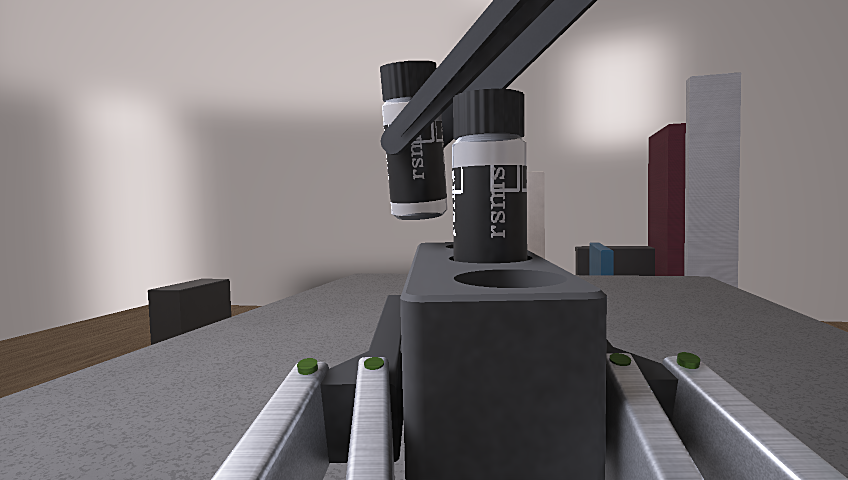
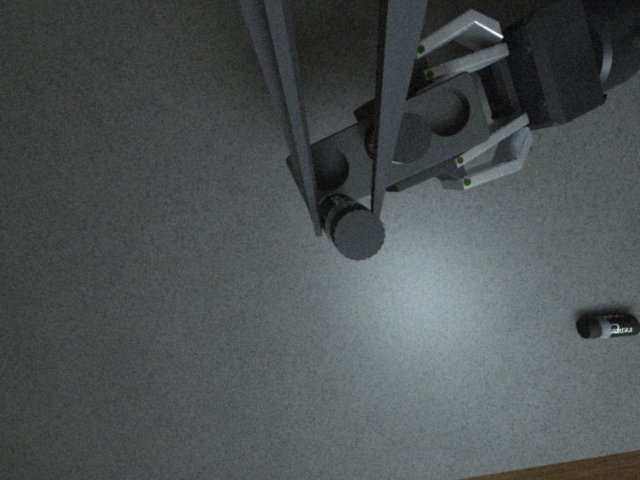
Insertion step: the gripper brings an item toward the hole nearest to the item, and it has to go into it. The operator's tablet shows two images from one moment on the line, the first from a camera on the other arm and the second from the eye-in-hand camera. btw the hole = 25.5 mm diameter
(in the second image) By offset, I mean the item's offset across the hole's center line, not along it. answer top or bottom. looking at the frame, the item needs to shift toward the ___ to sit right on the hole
top

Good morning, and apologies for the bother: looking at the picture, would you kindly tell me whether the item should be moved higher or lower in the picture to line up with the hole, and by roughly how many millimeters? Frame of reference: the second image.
Higher, by 23 mm

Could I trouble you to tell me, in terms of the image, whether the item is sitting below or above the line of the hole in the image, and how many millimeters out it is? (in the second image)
Below, 23 mm

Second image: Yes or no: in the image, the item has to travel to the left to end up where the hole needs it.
Yes

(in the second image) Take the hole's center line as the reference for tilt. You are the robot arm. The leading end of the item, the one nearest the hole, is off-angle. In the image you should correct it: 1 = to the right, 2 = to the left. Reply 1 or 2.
1

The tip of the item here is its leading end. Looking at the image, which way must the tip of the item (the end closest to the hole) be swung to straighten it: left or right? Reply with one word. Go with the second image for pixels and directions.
right
